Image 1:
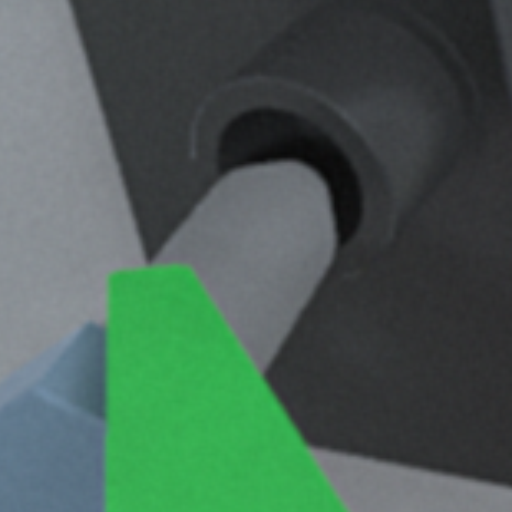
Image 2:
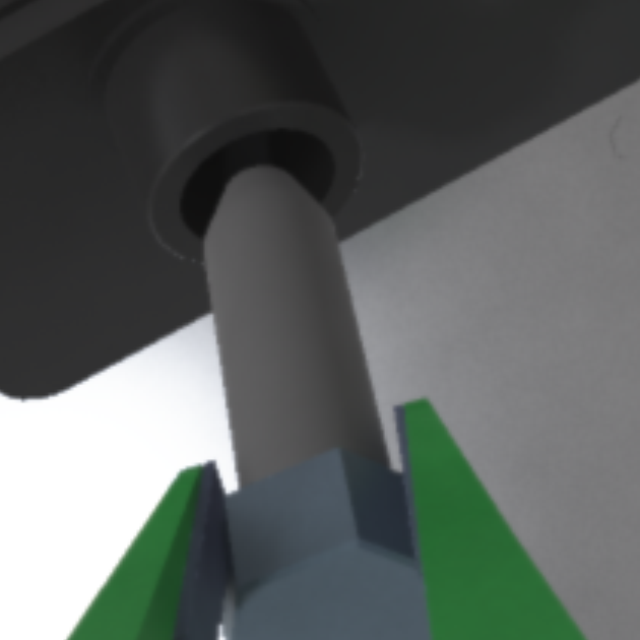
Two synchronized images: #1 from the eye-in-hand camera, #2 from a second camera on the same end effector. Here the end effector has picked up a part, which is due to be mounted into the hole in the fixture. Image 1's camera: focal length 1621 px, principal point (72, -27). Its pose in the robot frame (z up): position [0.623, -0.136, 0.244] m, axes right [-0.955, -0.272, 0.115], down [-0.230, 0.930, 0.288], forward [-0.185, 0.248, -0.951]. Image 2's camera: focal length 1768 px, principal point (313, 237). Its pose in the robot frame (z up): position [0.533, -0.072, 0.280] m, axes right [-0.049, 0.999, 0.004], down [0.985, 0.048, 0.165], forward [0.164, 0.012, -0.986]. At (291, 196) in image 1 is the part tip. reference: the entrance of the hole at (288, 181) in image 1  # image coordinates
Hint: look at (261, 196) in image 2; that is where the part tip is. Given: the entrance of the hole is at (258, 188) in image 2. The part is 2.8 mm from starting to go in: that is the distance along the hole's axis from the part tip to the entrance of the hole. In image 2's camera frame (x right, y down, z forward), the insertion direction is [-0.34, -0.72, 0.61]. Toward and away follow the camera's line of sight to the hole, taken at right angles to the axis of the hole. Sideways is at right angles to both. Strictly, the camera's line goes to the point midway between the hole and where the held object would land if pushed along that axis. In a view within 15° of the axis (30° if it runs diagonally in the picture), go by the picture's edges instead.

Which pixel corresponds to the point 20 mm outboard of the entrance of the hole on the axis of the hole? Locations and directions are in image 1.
(194, 278)

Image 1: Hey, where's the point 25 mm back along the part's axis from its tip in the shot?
(217, 301)

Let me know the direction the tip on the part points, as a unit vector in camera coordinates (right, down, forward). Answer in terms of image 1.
[0.41, -0.28, 0.87]

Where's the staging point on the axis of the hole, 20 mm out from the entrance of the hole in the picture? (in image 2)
(317, 319)

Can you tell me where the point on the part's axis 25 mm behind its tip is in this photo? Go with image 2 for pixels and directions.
(289, 346)

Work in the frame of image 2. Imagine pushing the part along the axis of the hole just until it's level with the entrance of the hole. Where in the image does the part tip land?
(253, 178)

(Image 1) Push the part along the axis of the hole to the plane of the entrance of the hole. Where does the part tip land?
(303, 184)

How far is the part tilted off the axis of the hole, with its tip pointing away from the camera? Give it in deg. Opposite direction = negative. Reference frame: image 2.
+13

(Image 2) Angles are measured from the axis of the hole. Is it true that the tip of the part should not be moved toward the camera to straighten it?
No

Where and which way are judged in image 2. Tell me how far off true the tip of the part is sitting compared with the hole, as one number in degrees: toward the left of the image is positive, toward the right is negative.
-8°

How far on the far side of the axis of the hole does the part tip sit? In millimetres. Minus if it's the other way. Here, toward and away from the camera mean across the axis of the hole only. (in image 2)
-2.0

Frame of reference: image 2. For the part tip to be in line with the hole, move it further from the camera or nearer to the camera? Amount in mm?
further, 2.0 mm
